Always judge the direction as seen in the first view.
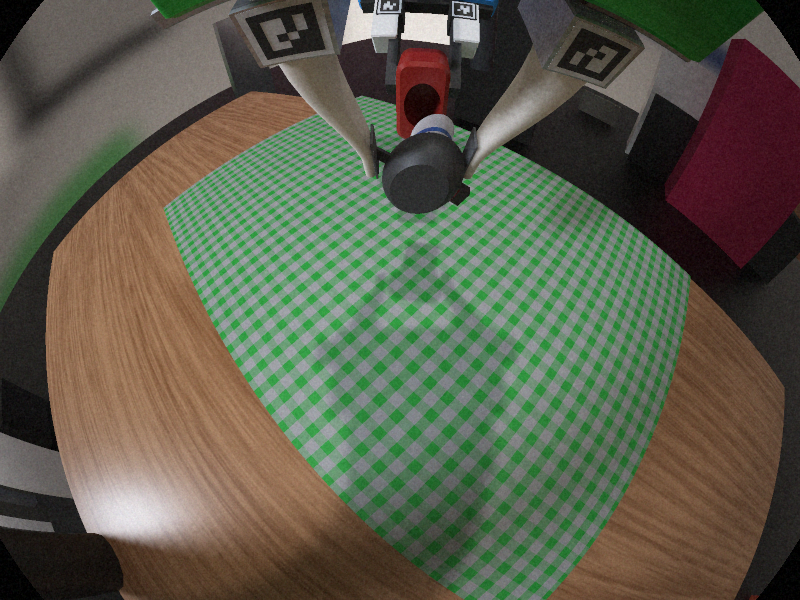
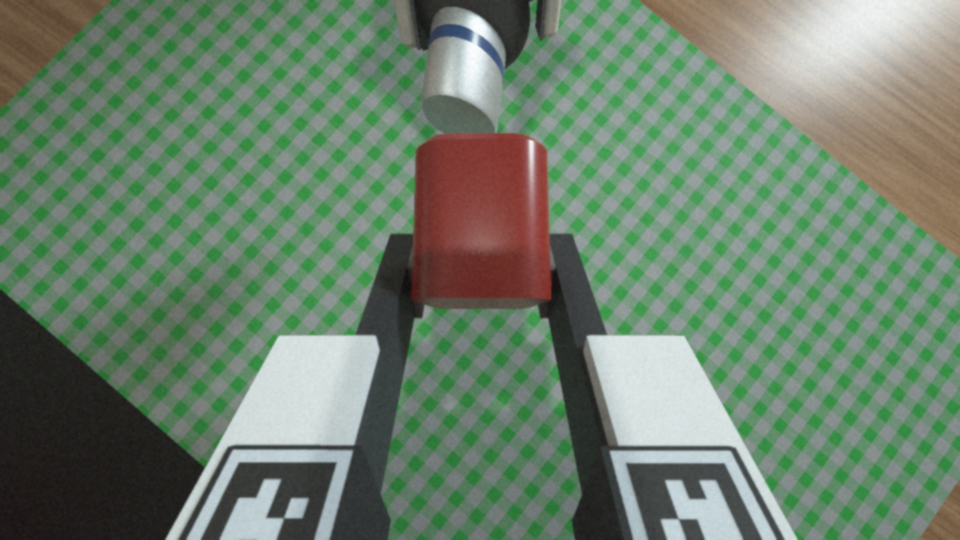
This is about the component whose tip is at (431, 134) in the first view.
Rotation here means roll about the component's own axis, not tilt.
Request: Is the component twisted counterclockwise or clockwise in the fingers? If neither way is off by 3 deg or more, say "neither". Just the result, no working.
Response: clockwise
